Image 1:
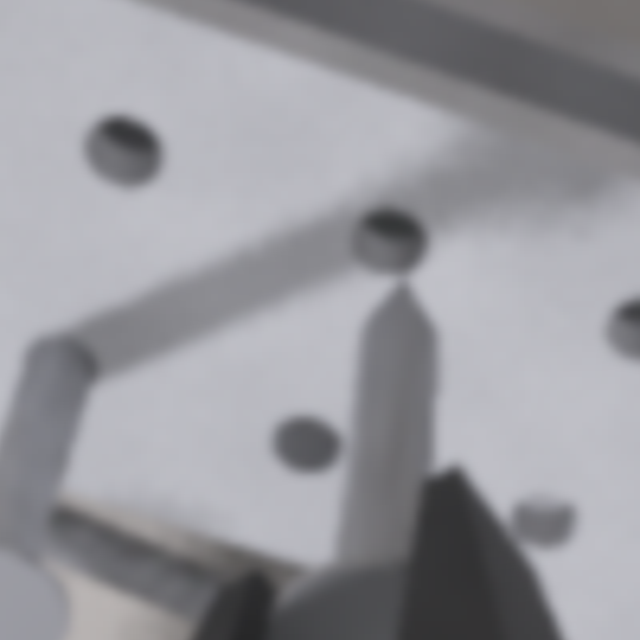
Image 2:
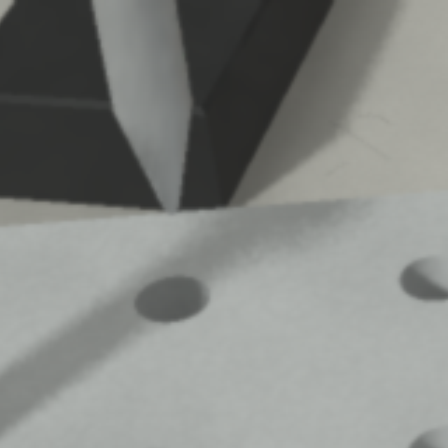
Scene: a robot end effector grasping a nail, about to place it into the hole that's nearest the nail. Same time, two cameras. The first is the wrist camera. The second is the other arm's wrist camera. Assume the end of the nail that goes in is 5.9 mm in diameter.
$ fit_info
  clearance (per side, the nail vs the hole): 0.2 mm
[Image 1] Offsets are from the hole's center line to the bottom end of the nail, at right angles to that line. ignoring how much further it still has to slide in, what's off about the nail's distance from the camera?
it's too close
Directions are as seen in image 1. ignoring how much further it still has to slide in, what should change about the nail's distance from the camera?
make it farther
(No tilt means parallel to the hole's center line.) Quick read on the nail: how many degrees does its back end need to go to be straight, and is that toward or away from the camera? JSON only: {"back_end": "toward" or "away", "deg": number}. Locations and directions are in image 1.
{"back_end": "away", "deg": 6}
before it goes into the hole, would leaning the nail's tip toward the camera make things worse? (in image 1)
no
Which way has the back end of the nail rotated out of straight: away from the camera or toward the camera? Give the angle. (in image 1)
Toward the camera, 6°
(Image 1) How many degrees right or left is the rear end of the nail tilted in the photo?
2° right.
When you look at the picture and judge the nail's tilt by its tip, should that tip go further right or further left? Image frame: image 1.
The tip should go further right.
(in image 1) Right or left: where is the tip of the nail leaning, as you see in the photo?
left
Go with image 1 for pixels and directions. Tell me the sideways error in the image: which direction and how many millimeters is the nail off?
Right, 1 mm
